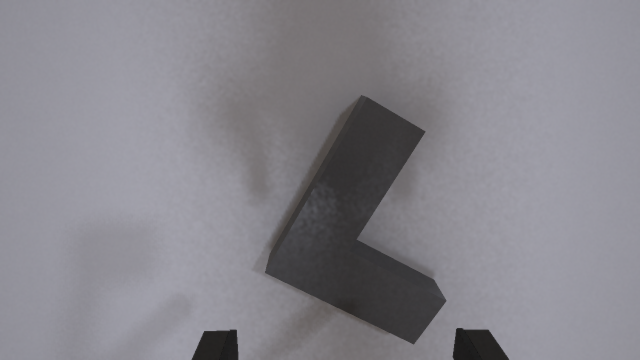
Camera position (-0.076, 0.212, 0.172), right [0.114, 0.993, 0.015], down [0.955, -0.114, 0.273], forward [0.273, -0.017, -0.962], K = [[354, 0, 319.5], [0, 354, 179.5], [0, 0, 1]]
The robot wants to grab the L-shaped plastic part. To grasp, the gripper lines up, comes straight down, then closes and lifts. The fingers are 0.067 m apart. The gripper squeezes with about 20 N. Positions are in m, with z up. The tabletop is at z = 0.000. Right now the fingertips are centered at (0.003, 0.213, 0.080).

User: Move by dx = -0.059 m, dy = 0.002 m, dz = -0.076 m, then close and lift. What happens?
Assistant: A finger hits the L-shaped plastic part on the way in.

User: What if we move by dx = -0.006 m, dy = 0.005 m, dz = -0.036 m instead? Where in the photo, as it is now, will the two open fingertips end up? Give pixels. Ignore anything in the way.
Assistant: (266, 266) and (432, 265)

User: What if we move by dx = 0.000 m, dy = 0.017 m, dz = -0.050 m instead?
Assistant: (299, 258) and (449, 258)

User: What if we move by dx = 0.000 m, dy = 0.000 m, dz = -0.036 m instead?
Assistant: (256, 279) and (420, 279)

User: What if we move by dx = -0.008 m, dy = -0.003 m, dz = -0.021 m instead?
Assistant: (237, 283) and (422, 282)
